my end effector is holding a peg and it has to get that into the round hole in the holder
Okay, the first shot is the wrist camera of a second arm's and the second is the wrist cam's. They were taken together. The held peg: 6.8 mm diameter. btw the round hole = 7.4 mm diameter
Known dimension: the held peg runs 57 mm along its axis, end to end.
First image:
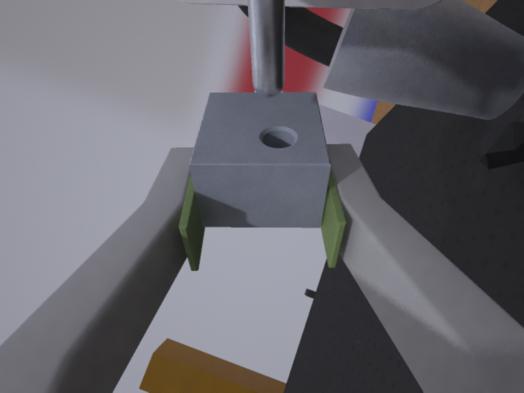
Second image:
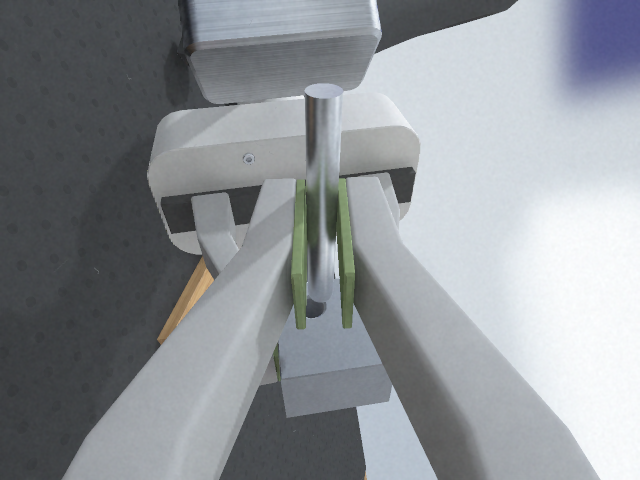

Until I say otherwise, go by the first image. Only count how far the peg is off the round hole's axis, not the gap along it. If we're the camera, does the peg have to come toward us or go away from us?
toward us
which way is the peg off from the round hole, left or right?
left
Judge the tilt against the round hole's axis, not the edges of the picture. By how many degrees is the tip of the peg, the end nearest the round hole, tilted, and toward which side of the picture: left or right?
2° to the right
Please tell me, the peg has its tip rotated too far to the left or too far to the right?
Too far to the right.
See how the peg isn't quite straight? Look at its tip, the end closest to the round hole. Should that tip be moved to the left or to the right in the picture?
Left
